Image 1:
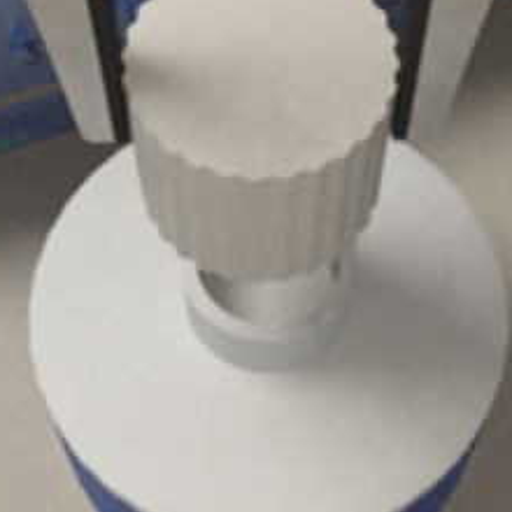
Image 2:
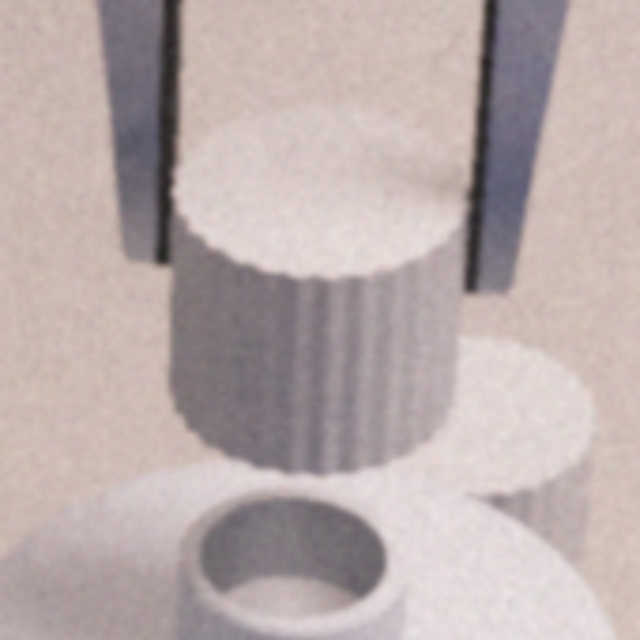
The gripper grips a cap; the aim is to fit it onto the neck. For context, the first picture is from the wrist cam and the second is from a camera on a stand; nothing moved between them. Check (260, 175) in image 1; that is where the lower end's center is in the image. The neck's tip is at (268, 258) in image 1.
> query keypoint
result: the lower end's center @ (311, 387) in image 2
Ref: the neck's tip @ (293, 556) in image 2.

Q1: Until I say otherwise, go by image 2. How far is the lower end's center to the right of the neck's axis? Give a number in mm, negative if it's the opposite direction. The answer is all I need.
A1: +1.0
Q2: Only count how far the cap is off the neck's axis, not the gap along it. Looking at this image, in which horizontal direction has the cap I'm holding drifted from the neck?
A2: To the right.
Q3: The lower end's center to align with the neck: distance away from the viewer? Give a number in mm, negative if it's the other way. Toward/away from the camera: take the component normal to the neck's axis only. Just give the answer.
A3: +0.1
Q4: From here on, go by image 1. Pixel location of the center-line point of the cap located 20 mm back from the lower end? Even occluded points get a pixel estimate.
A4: (260, 76)
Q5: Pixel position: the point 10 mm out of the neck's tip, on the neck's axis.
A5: (268, 221)
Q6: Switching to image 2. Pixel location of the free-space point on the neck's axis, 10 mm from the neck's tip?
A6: (297, 476)
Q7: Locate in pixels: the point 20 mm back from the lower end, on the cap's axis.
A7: (319, 214)
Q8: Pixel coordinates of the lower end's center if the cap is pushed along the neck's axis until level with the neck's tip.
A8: (303, 558)
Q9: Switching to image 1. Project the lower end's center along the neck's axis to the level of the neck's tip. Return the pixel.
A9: (260, 258)
